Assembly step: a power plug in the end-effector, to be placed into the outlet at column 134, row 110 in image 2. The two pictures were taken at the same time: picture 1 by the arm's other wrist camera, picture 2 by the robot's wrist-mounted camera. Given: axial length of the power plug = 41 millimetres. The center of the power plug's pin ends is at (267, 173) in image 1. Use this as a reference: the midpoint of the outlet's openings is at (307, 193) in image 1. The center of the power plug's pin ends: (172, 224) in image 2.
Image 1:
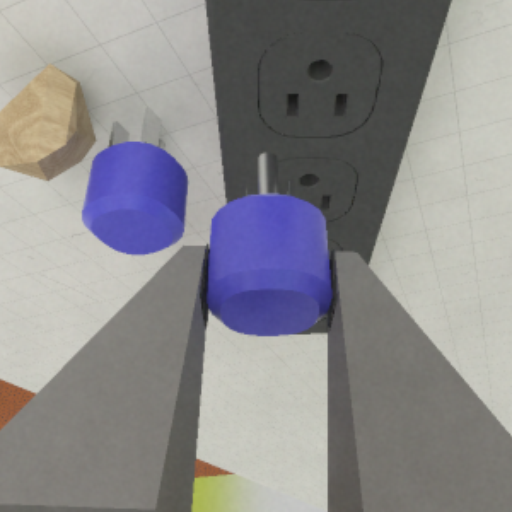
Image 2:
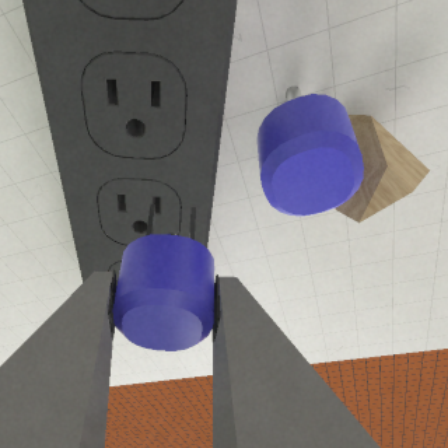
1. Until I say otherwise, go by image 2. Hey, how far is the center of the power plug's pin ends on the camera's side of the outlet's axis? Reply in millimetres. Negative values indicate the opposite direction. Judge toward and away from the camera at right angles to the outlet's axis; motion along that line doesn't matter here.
-27

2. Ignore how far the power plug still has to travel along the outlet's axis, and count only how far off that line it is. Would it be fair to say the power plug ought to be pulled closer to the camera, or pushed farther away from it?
pulled

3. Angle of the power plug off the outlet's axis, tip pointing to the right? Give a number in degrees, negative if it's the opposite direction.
0

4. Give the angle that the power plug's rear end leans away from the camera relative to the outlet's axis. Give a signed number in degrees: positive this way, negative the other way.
+1

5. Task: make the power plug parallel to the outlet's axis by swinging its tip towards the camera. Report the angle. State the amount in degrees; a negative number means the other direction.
-1

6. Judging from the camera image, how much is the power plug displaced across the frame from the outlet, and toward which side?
17 mm toward the right

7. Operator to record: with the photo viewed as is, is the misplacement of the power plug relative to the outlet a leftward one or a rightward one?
Rightward
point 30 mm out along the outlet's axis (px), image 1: (312, 273)
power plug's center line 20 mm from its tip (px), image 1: (268, 237)
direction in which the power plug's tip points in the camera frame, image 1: [-0.02, -0.85, 0.52]
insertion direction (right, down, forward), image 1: [-0.02, -0.86, 0.51]
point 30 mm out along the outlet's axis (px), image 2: (120, 171)
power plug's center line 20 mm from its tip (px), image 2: (167, 271)
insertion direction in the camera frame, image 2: [0.07, -0.78, 0.62]
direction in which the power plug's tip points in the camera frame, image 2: [0.08, -0.79, 0.61]
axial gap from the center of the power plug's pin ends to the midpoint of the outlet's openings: 17 mm
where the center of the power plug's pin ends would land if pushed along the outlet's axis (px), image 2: (175, 191)
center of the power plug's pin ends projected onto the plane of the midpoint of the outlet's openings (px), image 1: (266, 126)

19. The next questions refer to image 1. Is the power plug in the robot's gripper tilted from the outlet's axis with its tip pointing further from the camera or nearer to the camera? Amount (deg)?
1 degree further
